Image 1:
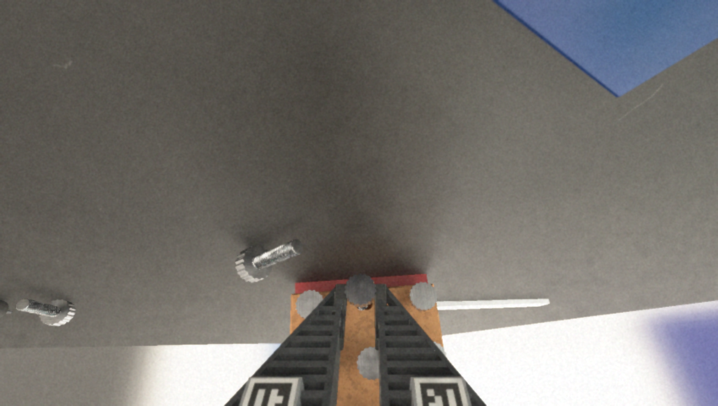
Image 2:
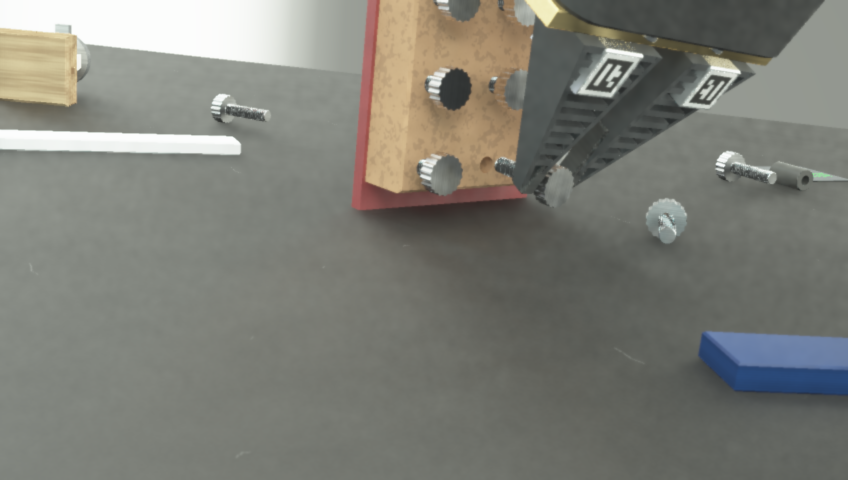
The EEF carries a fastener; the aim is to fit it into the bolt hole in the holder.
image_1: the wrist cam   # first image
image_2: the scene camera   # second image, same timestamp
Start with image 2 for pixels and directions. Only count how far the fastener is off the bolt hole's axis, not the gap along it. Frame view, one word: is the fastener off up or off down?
up

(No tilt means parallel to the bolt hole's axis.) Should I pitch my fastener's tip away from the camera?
Yes.

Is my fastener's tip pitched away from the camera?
No.

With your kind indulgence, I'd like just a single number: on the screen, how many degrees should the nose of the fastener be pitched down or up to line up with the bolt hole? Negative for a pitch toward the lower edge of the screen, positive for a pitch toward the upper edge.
-4°

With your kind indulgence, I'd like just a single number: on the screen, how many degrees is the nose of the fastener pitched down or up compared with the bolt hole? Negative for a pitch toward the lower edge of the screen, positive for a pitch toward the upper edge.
+4°

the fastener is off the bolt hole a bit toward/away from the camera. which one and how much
away, 2.5 mm

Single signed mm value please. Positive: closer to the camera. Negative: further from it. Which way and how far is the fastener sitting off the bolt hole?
-2.5
